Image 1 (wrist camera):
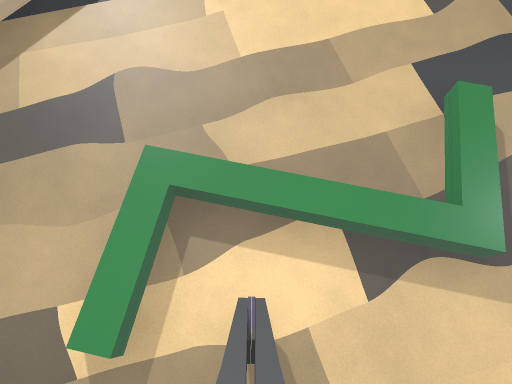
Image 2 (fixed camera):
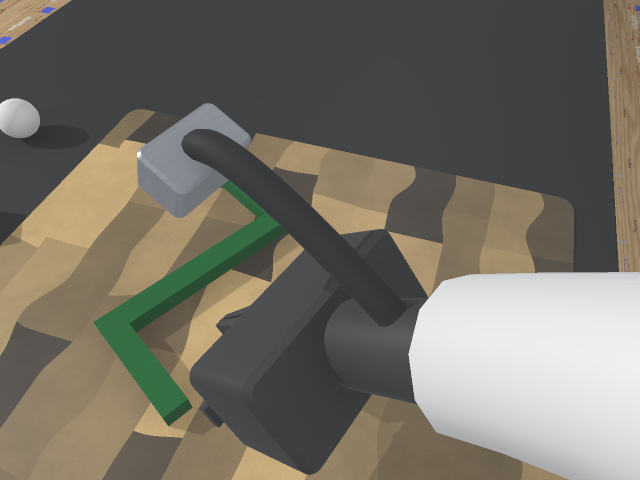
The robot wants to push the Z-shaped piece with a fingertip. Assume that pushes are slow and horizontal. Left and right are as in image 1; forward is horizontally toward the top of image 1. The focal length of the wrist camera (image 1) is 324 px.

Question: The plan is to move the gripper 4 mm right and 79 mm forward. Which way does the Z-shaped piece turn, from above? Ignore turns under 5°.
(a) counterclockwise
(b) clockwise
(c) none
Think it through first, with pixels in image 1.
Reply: The push goes from [251, 308] to [260, 135].
In image 1, it goes mostly up.
The center of mass is at [312, 200].
The push's line passes left of the center of mass.
Pushing up, left of the center of mass, turns it clockwise.
Answer: b
